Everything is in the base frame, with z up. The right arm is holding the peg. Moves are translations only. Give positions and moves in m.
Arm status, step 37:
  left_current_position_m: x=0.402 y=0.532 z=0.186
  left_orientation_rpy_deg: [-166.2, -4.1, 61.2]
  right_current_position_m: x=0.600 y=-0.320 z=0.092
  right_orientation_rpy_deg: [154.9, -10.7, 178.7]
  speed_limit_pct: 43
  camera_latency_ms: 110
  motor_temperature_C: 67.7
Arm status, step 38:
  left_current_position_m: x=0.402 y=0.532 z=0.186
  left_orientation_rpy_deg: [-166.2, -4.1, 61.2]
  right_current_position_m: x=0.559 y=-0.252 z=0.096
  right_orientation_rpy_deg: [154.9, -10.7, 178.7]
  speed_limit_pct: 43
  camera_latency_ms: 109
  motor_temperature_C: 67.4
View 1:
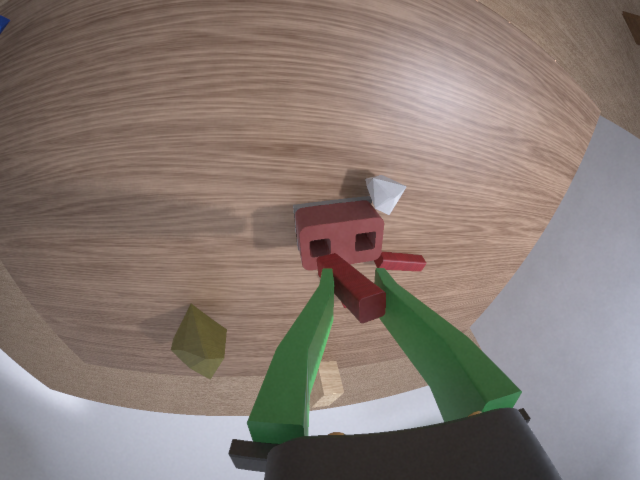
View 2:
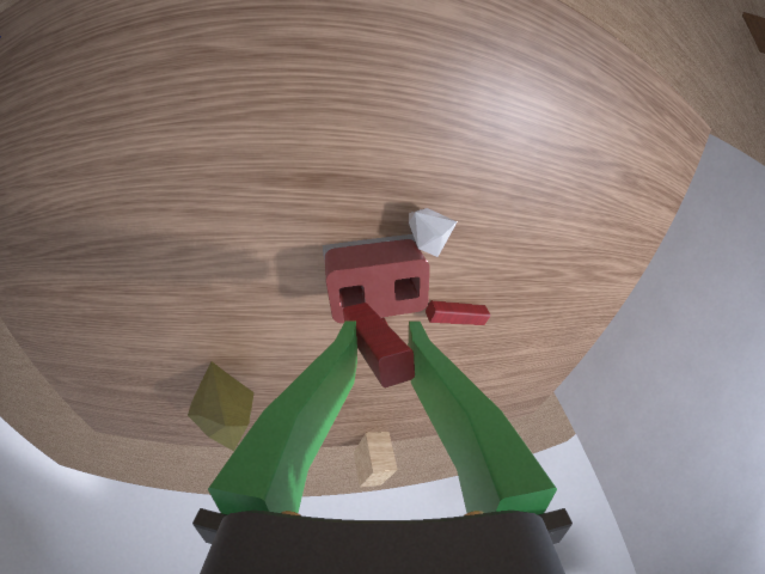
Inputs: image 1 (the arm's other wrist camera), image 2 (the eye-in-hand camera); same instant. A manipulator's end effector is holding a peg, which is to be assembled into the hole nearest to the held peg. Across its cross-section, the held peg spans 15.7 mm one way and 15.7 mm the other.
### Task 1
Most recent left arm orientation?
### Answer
[-166.2, -4.1, 61.2]
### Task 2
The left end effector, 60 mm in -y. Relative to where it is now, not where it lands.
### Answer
x=0.000 y=-0.060 z=0.000
